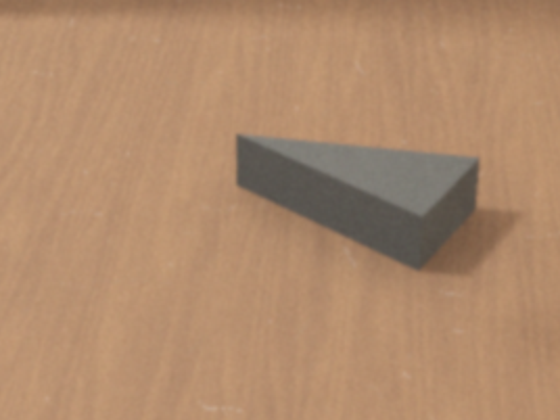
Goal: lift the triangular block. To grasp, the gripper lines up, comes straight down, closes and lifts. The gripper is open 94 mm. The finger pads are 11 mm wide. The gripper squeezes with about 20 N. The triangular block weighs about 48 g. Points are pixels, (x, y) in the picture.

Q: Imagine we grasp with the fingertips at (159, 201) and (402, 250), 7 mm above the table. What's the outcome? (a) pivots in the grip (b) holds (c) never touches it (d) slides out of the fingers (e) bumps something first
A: e
